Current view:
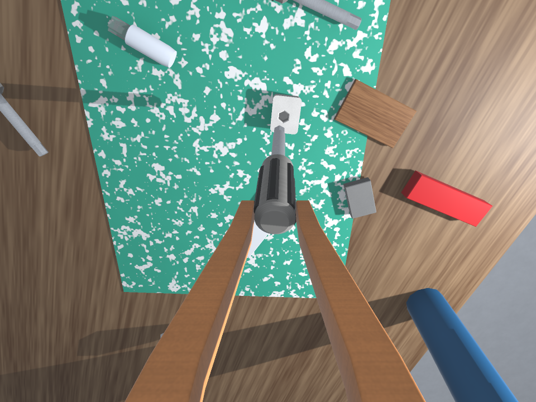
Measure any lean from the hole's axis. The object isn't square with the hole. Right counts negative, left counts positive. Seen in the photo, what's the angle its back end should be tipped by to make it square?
-1.8°
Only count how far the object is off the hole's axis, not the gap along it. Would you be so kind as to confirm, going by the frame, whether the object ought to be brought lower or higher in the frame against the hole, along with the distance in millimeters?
Higher, 4 mm
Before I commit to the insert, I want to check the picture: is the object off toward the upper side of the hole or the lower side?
It's off toward the lower side in the picture.
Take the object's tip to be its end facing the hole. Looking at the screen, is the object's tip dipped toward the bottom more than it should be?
No
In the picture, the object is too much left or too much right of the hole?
Too much left
